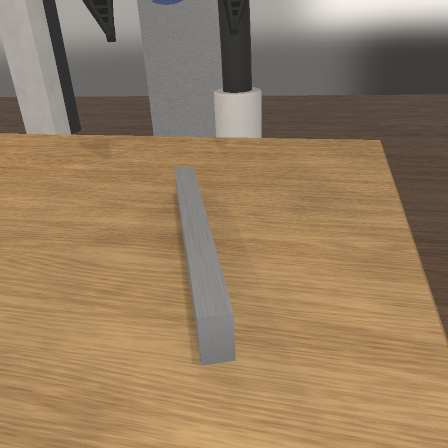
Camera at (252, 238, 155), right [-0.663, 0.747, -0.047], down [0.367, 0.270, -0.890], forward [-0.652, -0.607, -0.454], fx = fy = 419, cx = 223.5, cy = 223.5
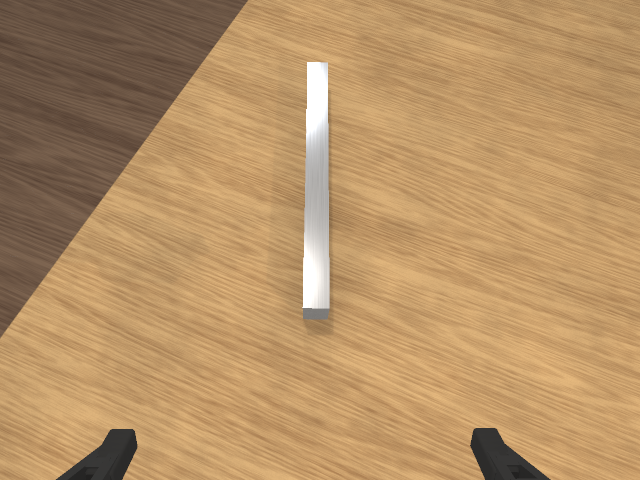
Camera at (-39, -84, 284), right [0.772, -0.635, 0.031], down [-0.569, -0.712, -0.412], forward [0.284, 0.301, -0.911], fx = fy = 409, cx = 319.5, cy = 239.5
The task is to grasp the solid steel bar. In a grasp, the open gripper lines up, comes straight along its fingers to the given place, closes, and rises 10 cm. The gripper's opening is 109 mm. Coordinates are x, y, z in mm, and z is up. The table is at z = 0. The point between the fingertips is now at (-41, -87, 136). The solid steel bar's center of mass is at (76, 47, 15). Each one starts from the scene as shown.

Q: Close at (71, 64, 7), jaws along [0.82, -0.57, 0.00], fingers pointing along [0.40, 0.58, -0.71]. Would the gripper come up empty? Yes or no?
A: No

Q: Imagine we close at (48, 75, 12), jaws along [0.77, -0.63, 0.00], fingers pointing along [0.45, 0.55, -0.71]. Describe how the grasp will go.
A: It's held firmly, and lifts cleanly.

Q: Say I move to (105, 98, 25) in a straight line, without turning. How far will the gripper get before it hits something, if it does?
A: All the way

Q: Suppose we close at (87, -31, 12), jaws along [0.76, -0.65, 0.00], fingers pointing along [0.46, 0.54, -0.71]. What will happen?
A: A finger hits the solid steel bar on the way in.

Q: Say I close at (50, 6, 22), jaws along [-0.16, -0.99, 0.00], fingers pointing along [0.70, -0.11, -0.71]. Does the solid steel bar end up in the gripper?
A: No.

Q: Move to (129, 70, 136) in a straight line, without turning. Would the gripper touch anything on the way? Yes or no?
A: No

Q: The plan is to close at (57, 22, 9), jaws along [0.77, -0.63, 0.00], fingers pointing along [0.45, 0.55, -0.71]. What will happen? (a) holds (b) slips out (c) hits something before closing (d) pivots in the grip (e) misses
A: a

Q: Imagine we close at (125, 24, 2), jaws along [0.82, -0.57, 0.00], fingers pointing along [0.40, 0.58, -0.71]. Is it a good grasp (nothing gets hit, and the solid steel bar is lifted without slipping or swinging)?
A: No

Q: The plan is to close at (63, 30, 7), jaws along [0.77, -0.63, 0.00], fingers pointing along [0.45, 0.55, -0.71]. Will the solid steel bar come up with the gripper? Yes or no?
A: Yes

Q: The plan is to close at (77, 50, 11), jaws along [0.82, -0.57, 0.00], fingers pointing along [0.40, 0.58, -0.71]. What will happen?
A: It's held firmly, and lifts cleanly.
